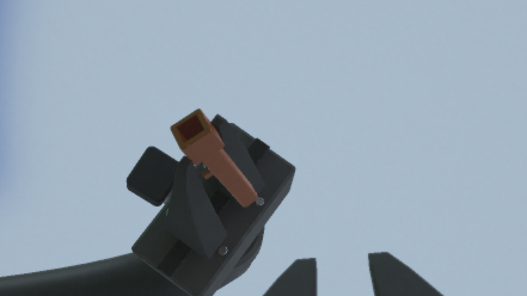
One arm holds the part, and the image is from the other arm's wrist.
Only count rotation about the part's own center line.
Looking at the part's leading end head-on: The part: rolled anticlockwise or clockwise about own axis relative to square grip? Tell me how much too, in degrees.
26° clockwise

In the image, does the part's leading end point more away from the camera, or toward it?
toward
